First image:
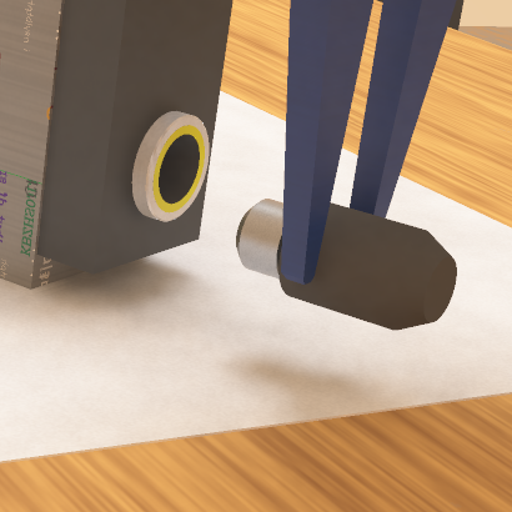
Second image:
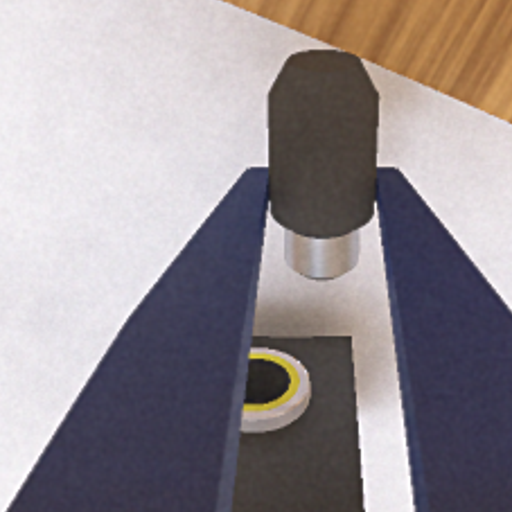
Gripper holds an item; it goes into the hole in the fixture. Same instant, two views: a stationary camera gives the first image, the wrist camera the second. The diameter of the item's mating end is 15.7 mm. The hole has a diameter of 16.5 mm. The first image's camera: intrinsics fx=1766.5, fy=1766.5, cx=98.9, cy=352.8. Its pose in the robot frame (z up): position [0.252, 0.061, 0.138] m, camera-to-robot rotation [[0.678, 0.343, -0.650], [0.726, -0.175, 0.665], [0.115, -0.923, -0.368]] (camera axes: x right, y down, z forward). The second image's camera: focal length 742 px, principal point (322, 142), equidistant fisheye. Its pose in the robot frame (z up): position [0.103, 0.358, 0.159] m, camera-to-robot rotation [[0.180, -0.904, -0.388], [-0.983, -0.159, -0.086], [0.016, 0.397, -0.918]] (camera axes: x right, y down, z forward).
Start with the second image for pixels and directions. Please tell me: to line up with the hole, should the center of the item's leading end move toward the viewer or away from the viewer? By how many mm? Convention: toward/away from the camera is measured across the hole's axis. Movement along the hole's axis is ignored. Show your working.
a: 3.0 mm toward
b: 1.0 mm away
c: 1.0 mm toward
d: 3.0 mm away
The second image: tip at (321, 265), hole at (255, 381)
The first image: tip at (250, 231), hole at (179, 169)
Let g be the gap along the axis, d the offset away from the second image's camera, and s the offset to the right in the second image
s ≈ 15.4 mm
In the second image it looks 23.5 mm out along the axis: 0.75 g + 0.66 d - 0.04 s = 23.5
In the first image it looks 8.2 mm across the axis (down is positive): 0.94 d + 0.35 s = 8.2
Solving: g = 29.5 mm, d = 3.0 mm
Answer: a

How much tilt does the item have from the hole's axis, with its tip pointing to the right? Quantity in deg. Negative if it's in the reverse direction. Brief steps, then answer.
Tip at (321, 265)
30 mm back along its center line: (323, 136)
If it were straight, that would be at (322, 135)
The difference has a component of 0.7 px to the right
At about 5.15 px/mm, that's 0.7 / 5.15 = 0.1 mm
Its rear end leans asin(0.1 / 30) = 0° that way
Answer: 0

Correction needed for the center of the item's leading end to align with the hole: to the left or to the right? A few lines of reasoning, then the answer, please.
Tip at (321, 265), hole at (255, 381)
Gap along the axis ≈ 29.6 mm
Pushed straight in, it lands at (321, 370)
Its miss has a component of 66.7 px to the right
Scale that way ≈ 4.32 px/mm
Offset = 66.7 / 4.32 = 15.4 mm
Answer: Left
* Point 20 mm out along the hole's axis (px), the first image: (252, 191)
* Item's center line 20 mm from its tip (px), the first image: (330, 256)
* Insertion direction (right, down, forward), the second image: [0.00, 0.92, 0.40]
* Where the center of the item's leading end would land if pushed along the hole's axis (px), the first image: (138, 195)

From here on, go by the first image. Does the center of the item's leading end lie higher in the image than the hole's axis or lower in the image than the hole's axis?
Lower

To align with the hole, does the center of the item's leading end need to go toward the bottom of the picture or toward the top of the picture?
Up
